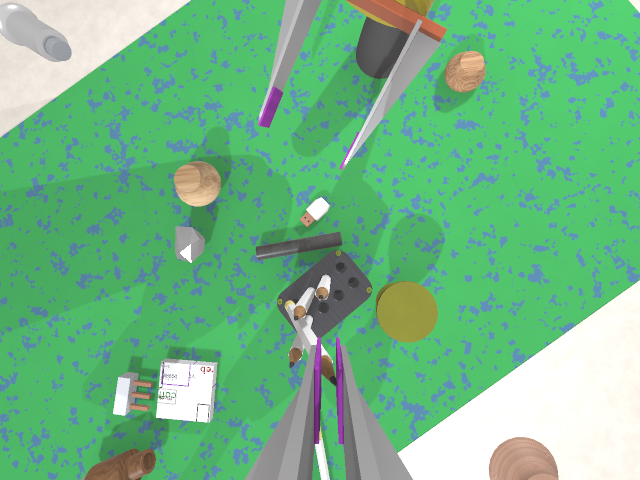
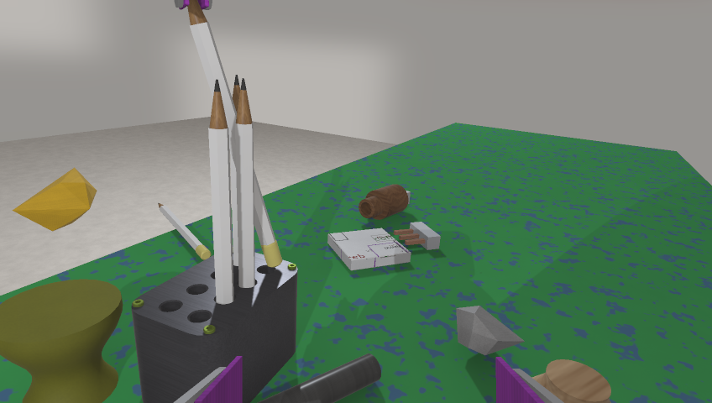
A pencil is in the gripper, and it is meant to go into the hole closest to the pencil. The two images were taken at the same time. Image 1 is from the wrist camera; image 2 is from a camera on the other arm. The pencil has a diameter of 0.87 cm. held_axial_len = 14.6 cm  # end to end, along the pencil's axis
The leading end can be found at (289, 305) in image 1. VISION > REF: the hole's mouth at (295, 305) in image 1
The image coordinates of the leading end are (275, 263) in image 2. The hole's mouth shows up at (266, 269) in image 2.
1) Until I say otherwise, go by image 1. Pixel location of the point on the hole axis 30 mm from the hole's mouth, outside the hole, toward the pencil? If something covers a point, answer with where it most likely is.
(290, 312)

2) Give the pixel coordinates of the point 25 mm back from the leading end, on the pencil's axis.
(293, 311)

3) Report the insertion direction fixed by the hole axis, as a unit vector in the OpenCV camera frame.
[0.05, 0.06, 1.00]

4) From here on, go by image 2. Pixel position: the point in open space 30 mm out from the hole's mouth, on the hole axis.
(266, 218)

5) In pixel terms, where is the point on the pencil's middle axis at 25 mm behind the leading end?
(262, 224)

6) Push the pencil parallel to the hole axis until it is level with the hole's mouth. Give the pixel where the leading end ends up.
(275, 268)

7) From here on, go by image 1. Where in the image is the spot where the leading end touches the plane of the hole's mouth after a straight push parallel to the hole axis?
(290, 304)

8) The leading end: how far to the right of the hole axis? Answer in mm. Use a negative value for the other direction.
-5.0

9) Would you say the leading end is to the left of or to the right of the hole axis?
left

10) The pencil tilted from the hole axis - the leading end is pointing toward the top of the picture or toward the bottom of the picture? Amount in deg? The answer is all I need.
1 degree up

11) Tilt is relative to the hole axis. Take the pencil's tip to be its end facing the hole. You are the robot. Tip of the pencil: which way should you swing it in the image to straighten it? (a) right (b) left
a

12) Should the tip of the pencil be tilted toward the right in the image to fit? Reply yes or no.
yes

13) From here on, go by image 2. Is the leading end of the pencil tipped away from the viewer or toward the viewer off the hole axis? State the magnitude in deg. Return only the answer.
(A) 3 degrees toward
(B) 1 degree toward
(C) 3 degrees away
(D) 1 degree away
C

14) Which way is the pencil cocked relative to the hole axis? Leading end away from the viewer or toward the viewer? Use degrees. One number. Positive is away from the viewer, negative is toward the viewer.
+3

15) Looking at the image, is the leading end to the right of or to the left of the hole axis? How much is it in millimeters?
4.8 mm right
